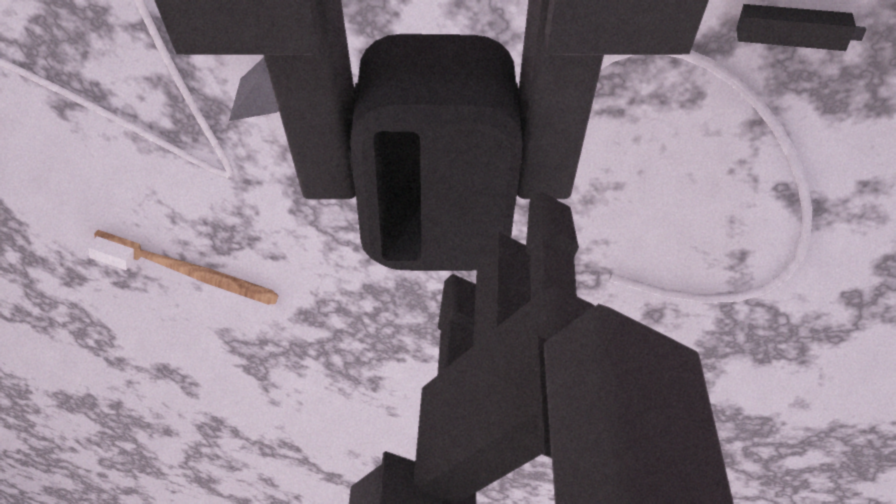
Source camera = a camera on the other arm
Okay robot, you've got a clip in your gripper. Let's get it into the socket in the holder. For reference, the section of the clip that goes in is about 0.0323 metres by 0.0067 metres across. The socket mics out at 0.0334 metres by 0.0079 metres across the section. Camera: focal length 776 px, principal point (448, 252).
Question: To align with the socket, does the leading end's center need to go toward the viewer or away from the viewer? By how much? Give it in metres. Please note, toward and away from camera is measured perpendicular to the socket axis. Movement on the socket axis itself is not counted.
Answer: toward, 0.0003 m
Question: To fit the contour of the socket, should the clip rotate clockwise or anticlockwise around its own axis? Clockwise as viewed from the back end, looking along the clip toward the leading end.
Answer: anticlockwise
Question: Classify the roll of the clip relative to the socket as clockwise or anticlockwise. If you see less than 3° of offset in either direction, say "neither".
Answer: clockwise
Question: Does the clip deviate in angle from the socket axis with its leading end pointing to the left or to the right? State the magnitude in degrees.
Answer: right, 3.3°
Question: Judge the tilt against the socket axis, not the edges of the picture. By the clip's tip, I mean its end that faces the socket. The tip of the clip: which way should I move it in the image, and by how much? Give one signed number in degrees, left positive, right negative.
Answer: 3.3°
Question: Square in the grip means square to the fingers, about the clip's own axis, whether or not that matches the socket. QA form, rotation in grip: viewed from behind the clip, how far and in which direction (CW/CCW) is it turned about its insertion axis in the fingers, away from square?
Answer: 1.8° CCW
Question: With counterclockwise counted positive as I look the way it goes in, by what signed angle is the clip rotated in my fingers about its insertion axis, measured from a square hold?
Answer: 1.8°
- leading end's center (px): (503, 247)
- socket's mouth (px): (399, 202)
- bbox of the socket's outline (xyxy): [372, 131, 421, 261]
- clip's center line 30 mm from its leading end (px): (502, 399)
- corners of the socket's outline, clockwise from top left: (372, 131), (420, 131), (421, 261), (382, 260)
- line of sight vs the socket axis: 45.6°
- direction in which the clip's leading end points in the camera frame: [0.06, -0.76, 0.65]
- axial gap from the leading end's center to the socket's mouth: 0.0109 m
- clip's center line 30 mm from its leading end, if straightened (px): (513, 399)
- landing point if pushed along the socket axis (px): (500, 202)
